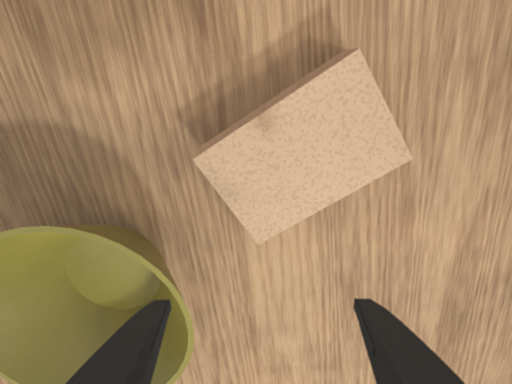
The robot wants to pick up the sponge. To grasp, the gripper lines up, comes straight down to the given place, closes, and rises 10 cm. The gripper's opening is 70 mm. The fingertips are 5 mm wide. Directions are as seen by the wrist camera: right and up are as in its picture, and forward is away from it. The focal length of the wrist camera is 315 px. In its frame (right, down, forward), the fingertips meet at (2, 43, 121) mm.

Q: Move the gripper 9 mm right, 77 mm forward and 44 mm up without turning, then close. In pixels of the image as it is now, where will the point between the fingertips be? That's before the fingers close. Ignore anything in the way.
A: (273, 190)

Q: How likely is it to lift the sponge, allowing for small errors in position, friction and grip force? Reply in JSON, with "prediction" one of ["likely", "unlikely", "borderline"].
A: {"prediction": "unlikely"}

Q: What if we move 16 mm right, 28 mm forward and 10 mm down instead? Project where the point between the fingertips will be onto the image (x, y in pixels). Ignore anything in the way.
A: (293, 303)

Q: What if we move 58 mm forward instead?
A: (260, 267)

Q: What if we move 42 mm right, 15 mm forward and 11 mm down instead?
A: (357, 317)

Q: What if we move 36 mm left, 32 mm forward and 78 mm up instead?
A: (186, 119)
